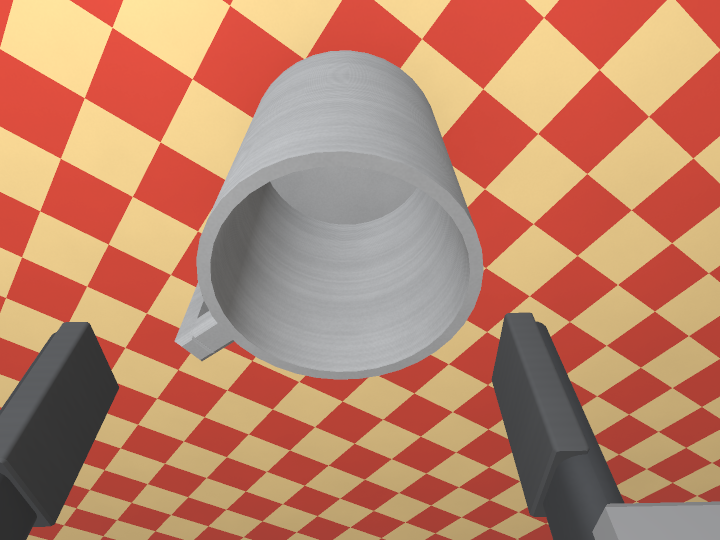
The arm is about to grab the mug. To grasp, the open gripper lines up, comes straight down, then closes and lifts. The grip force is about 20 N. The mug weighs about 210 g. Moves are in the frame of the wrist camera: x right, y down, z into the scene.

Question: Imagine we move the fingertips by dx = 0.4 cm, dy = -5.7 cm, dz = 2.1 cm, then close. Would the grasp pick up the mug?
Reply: No.
